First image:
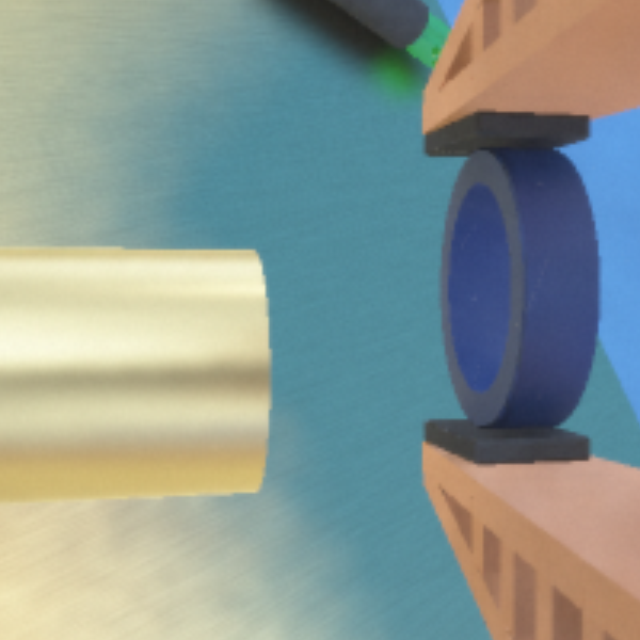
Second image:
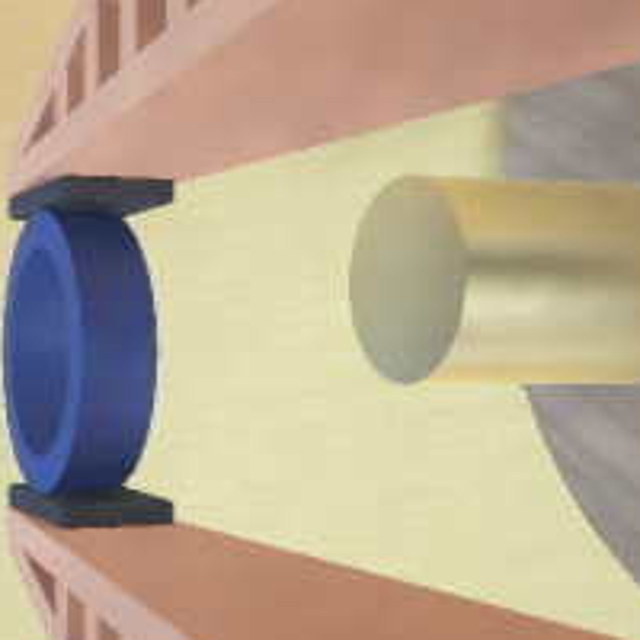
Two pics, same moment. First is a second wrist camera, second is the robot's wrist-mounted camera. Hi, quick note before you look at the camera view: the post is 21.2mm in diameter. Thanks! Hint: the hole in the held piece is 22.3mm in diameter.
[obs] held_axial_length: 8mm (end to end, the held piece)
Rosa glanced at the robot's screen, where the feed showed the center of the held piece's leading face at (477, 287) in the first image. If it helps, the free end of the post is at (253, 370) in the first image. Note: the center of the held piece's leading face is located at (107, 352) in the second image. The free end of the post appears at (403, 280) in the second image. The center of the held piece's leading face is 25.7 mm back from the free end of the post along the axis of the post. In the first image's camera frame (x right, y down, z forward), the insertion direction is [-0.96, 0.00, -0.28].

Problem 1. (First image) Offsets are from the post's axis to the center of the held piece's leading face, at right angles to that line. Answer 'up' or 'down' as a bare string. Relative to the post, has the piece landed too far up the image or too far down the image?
up

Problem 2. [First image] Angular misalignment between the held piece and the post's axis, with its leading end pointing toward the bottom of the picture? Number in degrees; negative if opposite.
0

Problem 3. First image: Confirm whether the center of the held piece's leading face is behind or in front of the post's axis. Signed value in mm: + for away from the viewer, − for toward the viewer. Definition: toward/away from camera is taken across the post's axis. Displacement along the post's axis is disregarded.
+16.3

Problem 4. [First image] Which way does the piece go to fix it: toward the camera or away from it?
Toward the camera, 16.3 mm.

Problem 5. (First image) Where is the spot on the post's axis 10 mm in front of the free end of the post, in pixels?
(365, 368)

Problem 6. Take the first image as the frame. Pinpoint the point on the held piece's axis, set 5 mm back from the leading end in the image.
(521, 287)

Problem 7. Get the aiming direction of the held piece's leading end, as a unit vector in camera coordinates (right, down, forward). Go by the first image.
[-0.96, 0.00, -0.28]

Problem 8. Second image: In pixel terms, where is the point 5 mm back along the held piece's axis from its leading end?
(63, 352)

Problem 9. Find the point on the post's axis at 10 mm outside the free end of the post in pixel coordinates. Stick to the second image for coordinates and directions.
(314, 278)

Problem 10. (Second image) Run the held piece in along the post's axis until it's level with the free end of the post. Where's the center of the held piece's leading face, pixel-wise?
(321, 352)

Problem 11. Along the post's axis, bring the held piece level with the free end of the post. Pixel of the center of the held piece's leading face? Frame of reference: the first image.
(232, 287)
